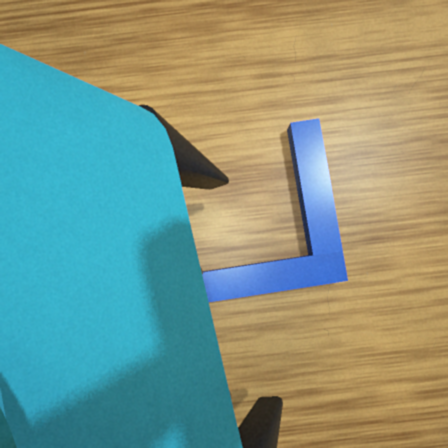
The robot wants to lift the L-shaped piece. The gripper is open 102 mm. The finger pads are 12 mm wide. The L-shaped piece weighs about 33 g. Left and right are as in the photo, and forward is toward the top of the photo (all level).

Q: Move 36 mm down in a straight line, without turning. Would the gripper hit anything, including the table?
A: Yes
